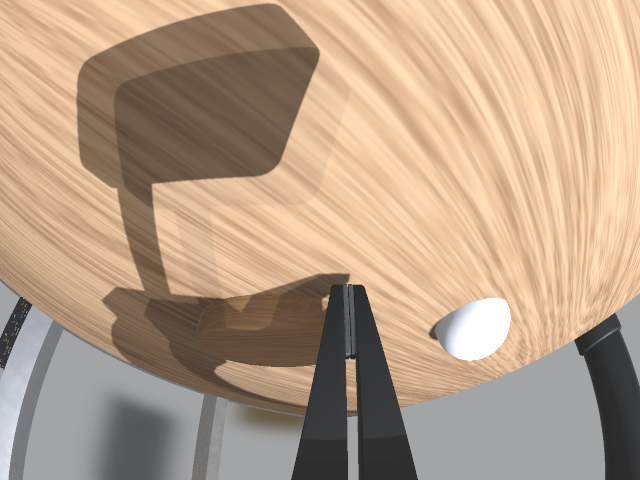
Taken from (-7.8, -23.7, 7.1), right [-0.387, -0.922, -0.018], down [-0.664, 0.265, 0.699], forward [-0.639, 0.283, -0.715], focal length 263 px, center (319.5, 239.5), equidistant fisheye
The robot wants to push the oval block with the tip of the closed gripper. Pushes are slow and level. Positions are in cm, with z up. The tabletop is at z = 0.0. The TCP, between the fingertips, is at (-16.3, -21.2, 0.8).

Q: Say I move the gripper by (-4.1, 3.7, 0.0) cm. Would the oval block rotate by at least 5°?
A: Yes
